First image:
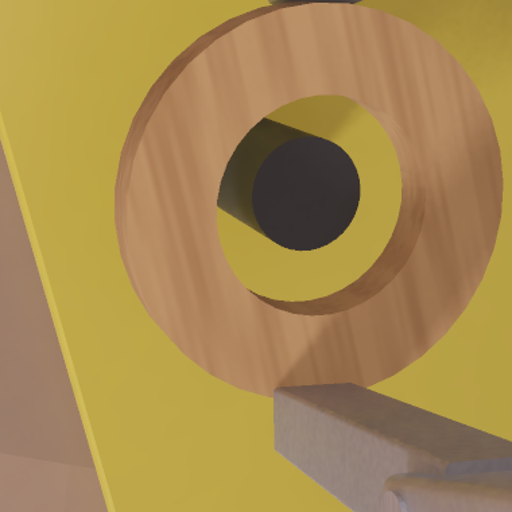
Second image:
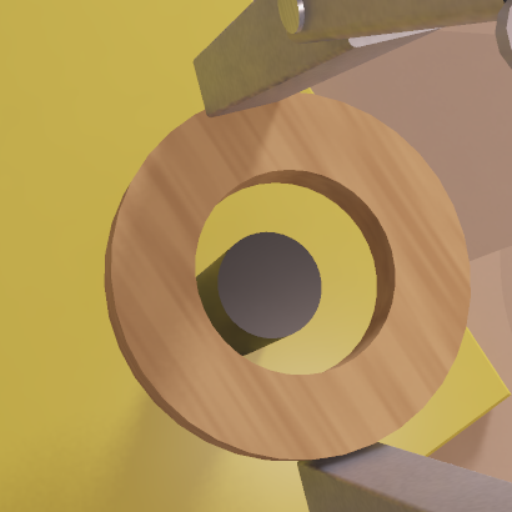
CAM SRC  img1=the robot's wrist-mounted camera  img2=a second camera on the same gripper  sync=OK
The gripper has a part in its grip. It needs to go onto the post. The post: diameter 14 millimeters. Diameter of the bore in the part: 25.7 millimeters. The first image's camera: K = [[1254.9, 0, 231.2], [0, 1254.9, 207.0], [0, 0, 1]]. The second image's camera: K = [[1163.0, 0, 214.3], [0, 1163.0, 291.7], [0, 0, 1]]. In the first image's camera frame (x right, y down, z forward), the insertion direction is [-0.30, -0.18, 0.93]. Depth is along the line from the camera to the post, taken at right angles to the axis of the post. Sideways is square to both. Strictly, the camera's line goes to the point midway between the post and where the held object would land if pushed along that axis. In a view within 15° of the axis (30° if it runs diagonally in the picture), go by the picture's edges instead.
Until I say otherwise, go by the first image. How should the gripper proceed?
It's lined up and straight, so guide it straight on.
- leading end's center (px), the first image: (303, 196)
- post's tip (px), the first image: (306, 194)
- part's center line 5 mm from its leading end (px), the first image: (319, 204)
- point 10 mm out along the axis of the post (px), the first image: (338, 209)
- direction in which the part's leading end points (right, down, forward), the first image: [-0.31, -0.18, 0.93]
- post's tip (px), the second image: (270, 284)
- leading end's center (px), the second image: (282, 280)
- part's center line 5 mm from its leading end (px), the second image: (293, 273)
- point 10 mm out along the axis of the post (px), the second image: (292, 270)
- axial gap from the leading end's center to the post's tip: 1.9 mm
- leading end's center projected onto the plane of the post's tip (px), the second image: (278, 282)
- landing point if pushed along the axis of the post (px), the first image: (297, 194)
